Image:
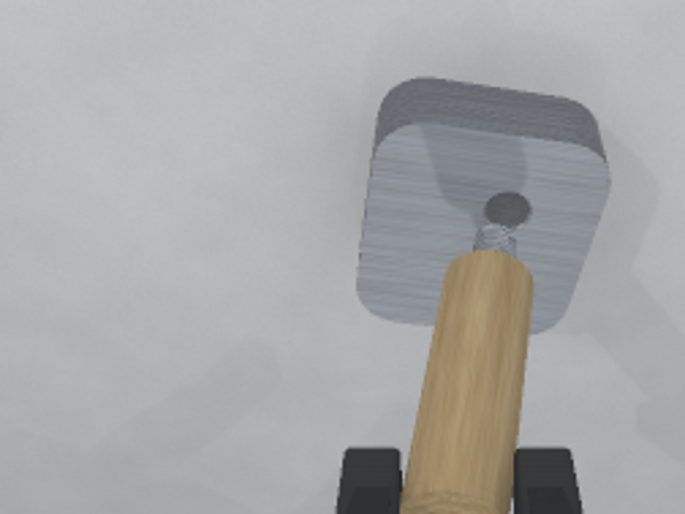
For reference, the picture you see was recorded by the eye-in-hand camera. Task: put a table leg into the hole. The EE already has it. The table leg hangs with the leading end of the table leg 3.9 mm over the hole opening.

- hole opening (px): (507,212)
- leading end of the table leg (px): (495,239)
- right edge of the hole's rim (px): (529,210)
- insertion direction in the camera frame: [0.00, -0.67, 0.74]
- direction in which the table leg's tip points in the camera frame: [0.14, -0.66, 0.73]
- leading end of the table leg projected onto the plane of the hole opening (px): (494,229)
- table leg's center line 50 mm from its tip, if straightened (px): (508,402)
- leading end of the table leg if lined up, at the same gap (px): (508,222)
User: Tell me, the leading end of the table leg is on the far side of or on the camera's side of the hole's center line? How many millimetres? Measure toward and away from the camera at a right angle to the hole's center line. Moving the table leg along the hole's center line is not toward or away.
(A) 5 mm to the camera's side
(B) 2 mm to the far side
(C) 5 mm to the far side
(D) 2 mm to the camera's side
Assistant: C
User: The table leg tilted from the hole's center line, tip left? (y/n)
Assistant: no
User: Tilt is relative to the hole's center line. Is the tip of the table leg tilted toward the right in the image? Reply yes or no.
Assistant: yes
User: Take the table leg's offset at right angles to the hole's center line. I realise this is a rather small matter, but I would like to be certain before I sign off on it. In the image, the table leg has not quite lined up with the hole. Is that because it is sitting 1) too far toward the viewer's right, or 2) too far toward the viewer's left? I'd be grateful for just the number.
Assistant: 2
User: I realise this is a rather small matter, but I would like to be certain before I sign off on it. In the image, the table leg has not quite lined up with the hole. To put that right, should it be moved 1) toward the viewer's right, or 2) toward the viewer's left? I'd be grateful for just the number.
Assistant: 1
